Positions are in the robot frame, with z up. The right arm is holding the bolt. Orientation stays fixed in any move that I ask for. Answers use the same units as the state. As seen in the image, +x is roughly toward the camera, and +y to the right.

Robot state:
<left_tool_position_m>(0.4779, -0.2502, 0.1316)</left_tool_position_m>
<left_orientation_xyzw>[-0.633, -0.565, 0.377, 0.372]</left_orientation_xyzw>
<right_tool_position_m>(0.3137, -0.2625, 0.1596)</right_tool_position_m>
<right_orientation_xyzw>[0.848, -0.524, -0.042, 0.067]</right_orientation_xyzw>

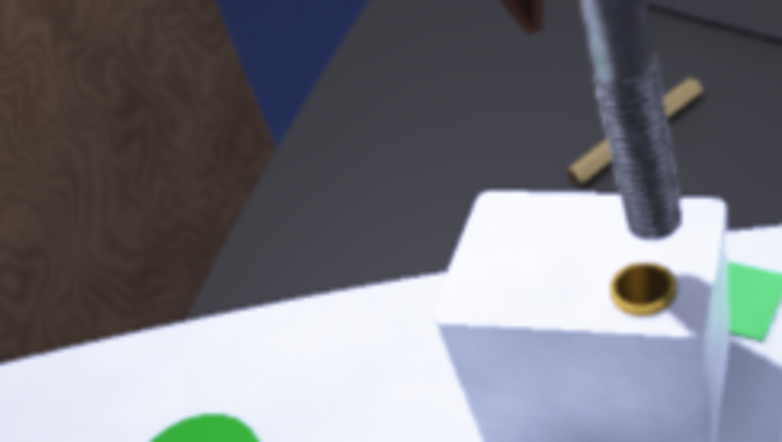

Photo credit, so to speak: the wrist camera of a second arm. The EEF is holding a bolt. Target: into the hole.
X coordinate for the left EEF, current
0.4779 m
